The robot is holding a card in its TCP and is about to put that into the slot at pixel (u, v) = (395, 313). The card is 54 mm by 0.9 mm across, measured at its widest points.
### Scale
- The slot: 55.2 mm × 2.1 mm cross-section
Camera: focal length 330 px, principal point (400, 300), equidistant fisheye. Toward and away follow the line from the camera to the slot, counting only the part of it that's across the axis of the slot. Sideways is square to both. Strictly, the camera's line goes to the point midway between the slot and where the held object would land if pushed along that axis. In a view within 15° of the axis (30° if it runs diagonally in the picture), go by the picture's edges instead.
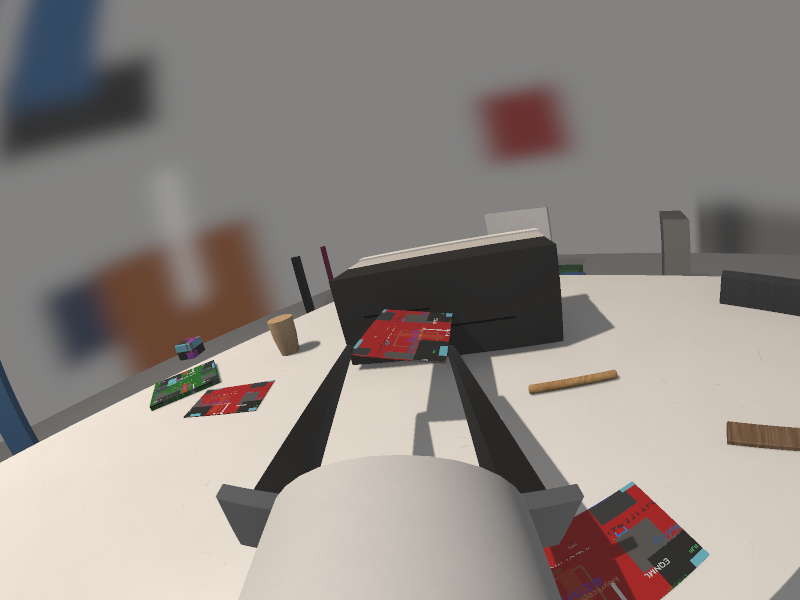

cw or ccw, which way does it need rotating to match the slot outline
ccw

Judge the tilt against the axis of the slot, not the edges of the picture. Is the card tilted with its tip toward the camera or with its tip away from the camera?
It's tilted 3° with its tip away from the camera.

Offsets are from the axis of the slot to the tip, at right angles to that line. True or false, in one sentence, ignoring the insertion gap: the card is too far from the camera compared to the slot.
False, it is not too far from the camera.

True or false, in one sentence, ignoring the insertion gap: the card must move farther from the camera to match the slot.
True, it must move farther from the camera.

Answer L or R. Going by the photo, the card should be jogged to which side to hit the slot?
L

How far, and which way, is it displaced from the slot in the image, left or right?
14 mm right

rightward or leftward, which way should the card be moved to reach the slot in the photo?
leftward
